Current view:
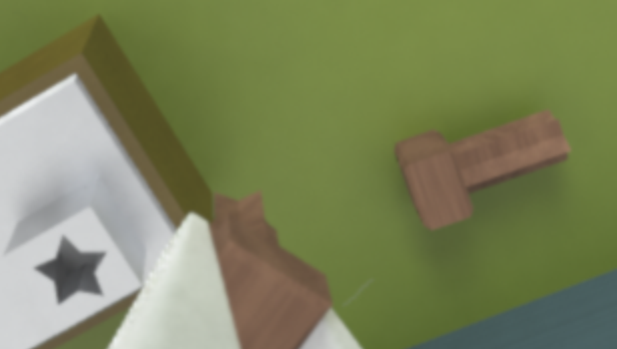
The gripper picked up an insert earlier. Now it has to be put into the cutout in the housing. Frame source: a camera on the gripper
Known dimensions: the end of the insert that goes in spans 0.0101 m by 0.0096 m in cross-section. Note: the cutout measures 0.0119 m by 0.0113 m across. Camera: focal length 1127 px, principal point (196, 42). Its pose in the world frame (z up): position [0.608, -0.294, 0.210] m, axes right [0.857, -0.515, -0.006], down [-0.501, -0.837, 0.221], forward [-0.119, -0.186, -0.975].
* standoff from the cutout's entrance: 19.0 mm
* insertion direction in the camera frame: [0.01, -0.22, 0.98]
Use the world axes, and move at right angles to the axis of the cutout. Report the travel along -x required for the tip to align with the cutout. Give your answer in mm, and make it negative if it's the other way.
+29.5
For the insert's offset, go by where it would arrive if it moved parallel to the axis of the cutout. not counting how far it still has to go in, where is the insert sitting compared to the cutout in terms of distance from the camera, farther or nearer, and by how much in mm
nearer, 18.6 mm
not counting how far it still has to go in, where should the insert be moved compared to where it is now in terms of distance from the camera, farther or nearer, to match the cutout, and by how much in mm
farther, 18.6 mm
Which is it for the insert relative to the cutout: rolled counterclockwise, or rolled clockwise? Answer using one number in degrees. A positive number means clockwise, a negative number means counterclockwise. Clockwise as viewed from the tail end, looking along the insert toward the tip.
-25.7
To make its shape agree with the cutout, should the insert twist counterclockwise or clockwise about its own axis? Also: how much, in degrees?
clockwise, 25.7°
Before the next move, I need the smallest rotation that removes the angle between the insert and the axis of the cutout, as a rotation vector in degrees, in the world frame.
[0, 0, 0]
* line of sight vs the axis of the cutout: 25.0°
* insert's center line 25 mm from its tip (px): (245, 304)
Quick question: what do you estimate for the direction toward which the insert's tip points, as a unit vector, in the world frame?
[0.00, 0.00, -1.00]
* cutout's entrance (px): (72, 271)
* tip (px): (238, 221)
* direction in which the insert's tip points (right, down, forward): [0.01, -0.22, 0.98]
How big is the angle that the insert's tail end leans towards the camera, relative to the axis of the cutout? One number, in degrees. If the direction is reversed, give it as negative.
0.0
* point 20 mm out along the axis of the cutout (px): (56, 332)
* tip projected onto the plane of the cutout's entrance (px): (234, 173)
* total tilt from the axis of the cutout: 0.0°
